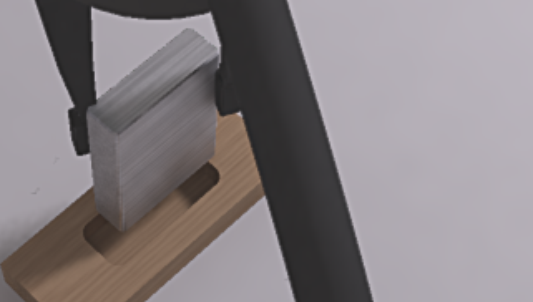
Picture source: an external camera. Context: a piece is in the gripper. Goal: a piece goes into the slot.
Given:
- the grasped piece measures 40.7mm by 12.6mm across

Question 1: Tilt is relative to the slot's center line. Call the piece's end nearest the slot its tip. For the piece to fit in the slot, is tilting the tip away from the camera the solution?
Yes

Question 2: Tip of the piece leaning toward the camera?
Yes

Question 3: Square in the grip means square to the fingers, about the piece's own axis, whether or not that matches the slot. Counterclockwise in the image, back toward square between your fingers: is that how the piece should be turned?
No

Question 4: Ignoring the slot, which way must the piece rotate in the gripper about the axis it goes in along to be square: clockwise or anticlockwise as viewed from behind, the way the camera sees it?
clockwise

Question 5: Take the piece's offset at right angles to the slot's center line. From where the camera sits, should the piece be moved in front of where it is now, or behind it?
in front

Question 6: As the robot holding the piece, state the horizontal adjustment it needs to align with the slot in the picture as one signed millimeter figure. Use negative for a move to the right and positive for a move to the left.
+1.4 mm

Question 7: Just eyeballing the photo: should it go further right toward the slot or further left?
It should go further left.
